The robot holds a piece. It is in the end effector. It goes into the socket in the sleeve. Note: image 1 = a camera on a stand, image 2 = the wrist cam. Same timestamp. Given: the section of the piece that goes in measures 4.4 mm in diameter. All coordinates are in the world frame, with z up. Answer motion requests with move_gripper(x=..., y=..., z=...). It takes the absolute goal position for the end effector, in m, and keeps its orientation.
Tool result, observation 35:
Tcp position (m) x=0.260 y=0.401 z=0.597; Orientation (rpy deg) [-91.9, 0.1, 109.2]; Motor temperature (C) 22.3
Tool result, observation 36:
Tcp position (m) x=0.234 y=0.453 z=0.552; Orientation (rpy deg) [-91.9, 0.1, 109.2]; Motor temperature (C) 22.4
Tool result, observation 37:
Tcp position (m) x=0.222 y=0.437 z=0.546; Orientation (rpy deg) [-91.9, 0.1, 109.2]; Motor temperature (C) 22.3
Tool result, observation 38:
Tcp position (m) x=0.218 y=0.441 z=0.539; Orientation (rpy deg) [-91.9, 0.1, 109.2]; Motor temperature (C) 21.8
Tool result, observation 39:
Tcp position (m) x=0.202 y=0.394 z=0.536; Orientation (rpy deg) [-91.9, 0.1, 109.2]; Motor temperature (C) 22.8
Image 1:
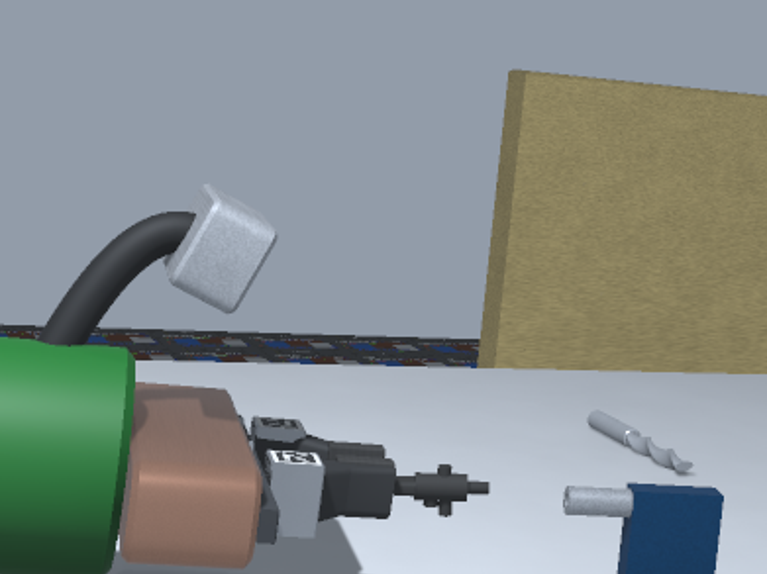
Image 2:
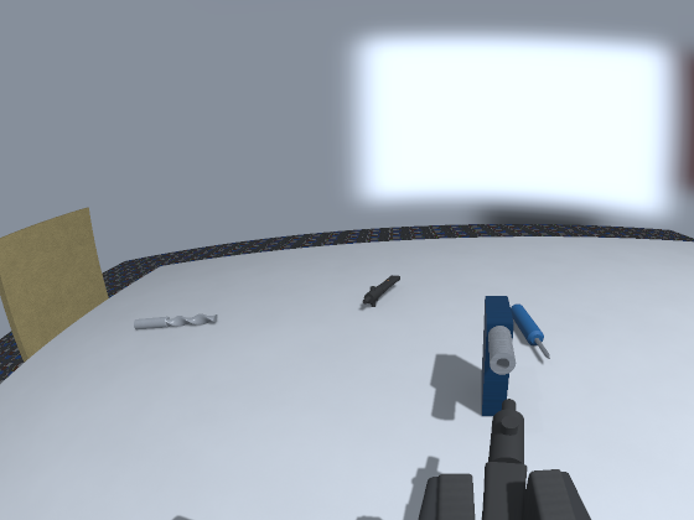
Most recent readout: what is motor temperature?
22.8 C
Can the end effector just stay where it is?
move_gripper(x=0.202, y=0.394, z=0.536)
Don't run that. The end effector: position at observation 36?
x=0.234 y=0.453 z=0.552
